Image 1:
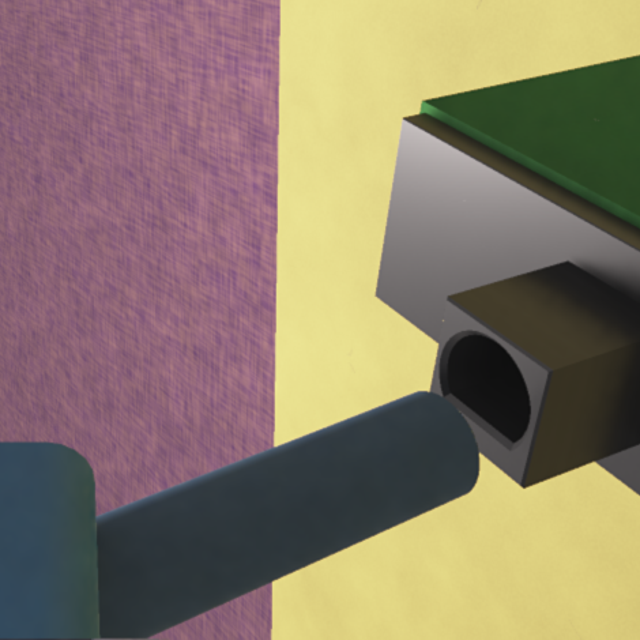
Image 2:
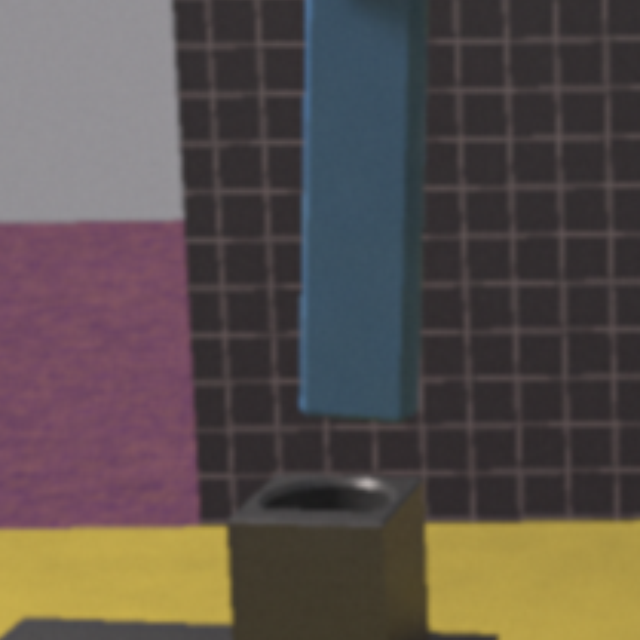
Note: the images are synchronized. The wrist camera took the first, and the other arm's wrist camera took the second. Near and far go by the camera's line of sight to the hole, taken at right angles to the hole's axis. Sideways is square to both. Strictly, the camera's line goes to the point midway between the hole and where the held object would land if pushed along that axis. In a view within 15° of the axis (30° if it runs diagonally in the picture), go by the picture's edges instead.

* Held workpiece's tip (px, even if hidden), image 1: (441, 442)
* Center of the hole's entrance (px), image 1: (482, 391)
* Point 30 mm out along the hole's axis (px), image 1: (317, 447)
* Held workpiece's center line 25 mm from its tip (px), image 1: (302, 500)
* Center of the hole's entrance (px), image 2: (327, 497)
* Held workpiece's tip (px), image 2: (359, 411)
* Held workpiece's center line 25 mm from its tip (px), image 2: (363, 227)
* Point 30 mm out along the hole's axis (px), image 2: (317, 279)
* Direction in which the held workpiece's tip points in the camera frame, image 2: [-0.04, 0.98, 0.18]
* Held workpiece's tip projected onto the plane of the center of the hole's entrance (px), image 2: (363, 501)
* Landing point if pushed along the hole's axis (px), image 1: (507, 418)
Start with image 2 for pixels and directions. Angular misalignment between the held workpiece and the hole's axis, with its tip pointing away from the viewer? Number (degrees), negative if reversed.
1
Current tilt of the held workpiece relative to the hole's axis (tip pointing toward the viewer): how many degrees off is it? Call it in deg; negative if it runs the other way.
-1
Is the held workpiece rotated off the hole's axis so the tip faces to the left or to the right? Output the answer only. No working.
Left
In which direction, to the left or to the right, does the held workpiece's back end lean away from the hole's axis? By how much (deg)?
3° right
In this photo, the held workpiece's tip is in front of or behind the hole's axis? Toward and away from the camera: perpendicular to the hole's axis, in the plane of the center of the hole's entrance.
In front
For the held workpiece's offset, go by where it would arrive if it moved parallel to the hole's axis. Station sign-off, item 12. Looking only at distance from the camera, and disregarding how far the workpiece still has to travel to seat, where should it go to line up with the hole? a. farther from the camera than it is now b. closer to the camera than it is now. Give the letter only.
a
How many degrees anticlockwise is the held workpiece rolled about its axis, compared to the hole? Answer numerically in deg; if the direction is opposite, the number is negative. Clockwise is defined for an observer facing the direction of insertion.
1
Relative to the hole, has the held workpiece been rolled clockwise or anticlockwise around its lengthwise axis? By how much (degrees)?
1° anticlockwise
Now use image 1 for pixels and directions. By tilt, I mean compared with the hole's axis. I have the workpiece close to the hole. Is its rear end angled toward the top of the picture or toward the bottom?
Bottom
